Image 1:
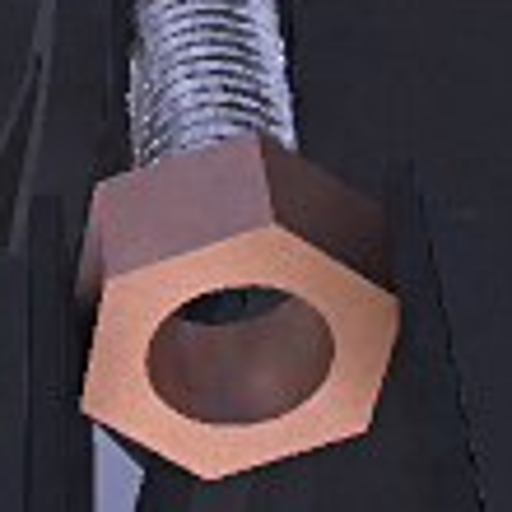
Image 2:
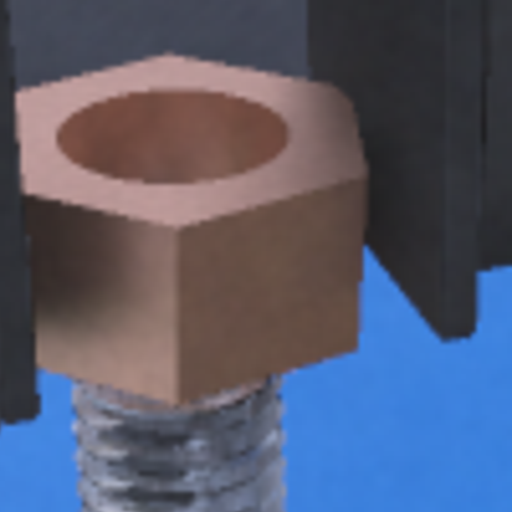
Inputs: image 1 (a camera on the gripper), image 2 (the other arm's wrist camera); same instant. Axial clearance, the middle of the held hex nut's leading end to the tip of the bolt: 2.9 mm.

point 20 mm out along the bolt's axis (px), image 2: (157, 10)
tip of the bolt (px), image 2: (174, 354)
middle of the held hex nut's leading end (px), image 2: (172, 309)
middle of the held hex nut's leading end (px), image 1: (223, 256)
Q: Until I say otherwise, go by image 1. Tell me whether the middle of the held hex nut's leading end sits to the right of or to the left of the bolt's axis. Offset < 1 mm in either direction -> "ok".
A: ok
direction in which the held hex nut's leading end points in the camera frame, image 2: [0.05, 0.83, 0.55]
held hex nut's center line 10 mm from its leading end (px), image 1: (239, 355)
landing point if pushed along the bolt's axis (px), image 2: (174, 355)
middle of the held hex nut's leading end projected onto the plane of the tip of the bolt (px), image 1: (220, 230)
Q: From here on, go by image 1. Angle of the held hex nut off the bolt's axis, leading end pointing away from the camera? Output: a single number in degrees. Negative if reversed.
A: 0
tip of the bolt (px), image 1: (221, 229)
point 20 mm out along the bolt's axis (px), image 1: (239, 432)
